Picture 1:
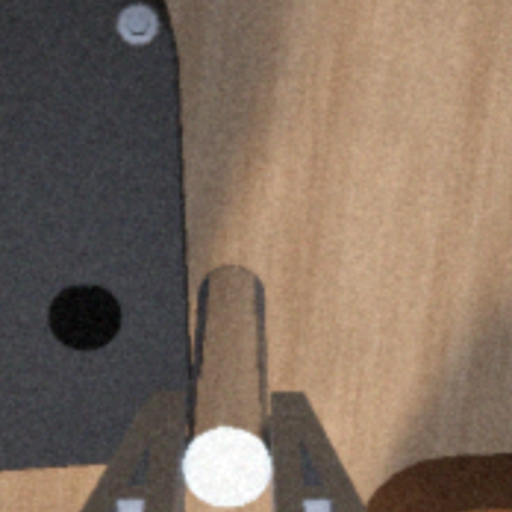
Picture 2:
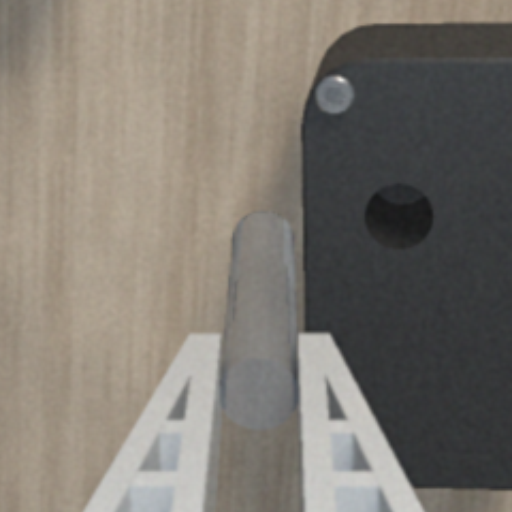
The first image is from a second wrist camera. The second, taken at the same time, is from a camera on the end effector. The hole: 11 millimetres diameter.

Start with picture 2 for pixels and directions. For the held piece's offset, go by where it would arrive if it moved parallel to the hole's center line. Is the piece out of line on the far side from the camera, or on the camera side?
On the far side from the camera, 7.7 mm.
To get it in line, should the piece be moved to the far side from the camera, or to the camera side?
To the camera side, 7.7 mm.
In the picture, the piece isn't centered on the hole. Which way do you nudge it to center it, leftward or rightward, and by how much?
Rightward, 20.5 mm
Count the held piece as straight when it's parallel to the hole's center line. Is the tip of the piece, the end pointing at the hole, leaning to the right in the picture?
No
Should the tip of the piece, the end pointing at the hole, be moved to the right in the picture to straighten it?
Yes
